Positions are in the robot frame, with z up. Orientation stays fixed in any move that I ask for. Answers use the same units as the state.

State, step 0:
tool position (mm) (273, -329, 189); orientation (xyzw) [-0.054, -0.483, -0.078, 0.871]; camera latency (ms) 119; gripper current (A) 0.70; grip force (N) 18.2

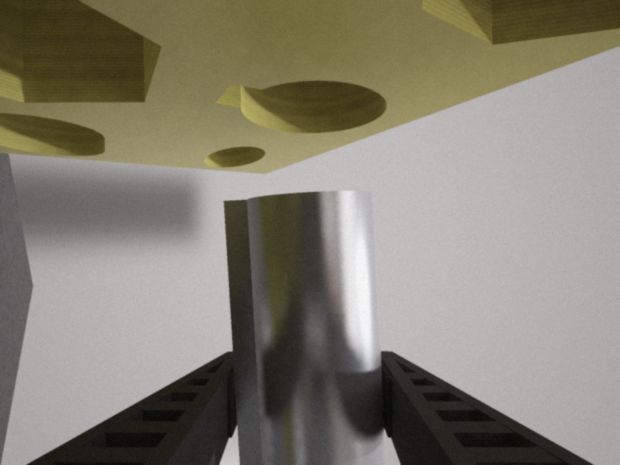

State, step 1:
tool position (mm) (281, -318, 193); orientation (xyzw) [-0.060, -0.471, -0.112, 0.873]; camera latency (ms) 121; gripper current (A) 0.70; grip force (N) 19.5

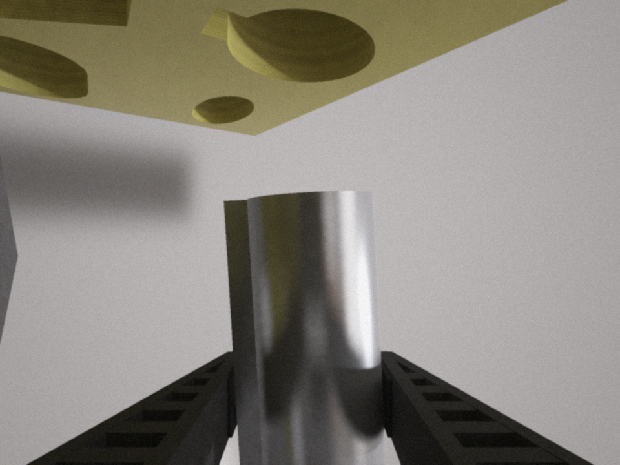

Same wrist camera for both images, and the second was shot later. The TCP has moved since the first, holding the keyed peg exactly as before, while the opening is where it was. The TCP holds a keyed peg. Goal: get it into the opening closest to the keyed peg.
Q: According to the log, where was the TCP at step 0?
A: (273, -329, 189)
